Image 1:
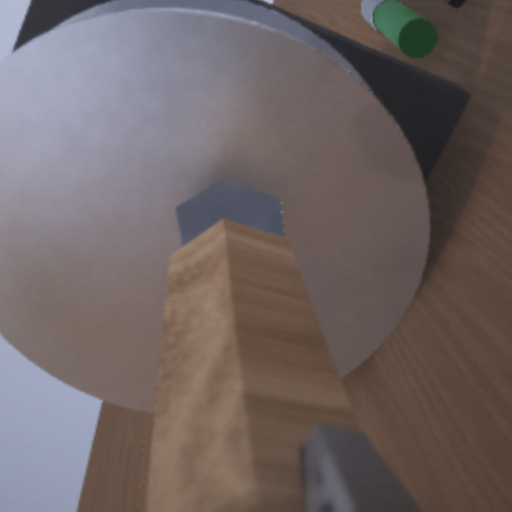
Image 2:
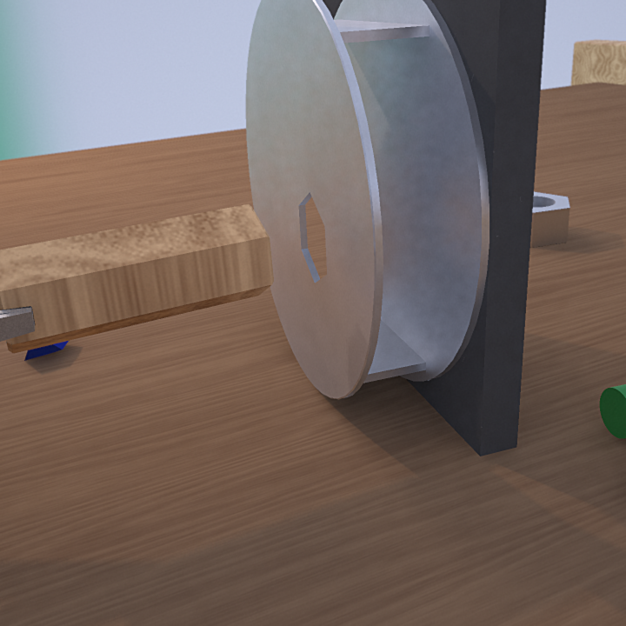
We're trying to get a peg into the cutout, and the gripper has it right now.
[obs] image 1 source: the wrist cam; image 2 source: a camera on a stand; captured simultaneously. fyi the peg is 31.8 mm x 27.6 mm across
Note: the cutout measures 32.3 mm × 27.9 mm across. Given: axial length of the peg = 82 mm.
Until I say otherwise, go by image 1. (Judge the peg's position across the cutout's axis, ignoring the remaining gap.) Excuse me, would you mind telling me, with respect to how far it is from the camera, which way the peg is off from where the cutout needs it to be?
Too far from the camera

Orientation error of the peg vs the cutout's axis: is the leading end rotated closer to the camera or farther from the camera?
farther
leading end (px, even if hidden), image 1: [234, 273]
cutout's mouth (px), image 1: [231, 229]
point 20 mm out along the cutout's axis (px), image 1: [230, 271]
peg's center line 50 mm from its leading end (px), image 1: [253, 410]
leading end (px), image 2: [256, 250]
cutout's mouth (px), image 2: [312, 238]
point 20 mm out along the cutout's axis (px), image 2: [254, 247]
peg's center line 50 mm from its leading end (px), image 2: [106, 281]
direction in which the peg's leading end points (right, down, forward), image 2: [0.90, -0.22, 0.38]
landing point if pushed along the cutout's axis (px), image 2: [311, 241]
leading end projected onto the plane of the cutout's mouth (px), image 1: [234, 233]

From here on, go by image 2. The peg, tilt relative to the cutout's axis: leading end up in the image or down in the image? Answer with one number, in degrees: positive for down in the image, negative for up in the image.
-3
